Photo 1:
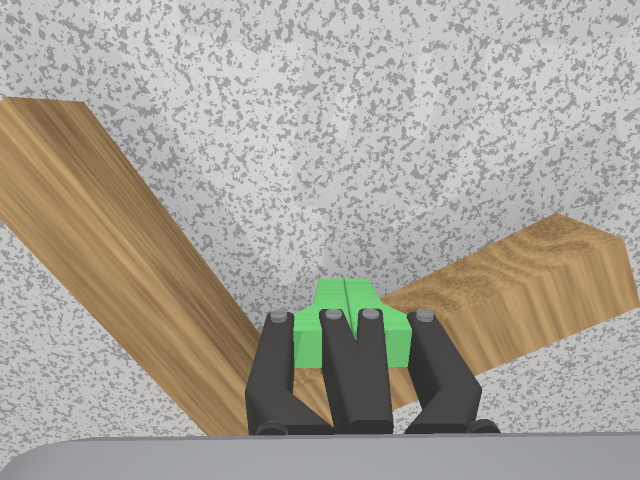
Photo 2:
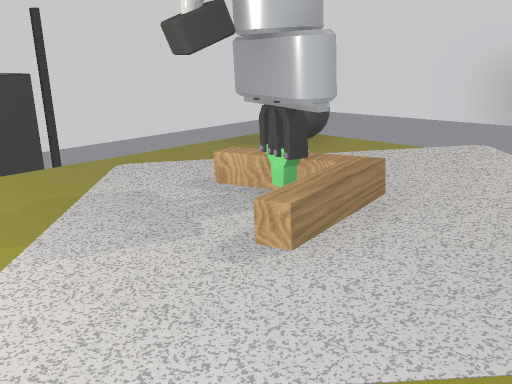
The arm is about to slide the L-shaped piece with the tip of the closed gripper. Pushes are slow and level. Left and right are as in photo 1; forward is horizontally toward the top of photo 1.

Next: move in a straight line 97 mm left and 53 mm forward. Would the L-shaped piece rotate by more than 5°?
Yes.

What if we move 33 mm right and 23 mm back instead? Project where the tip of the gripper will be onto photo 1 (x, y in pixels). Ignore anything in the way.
(427, 344)
